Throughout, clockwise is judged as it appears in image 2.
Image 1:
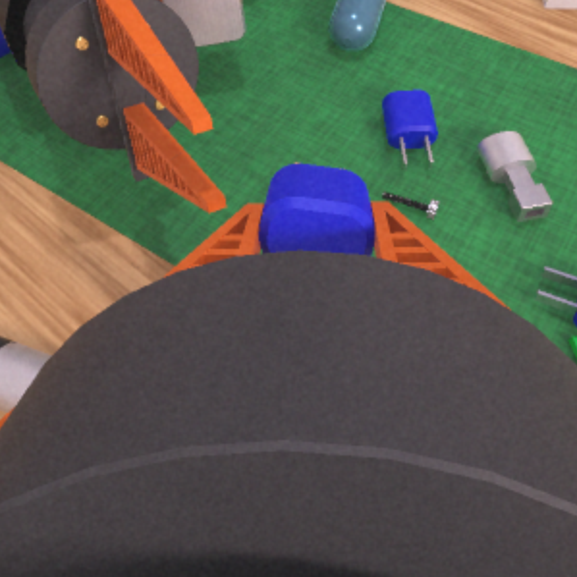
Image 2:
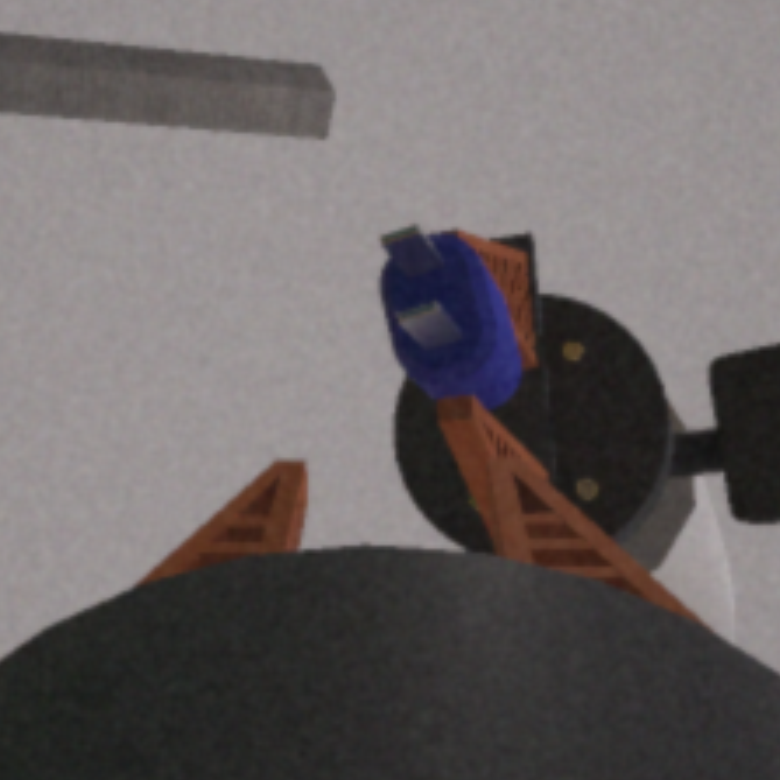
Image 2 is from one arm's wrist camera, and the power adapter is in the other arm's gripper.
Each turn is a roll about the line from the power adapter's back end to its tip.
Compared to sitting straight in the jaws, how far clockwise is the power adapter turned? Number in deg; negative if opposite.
-9
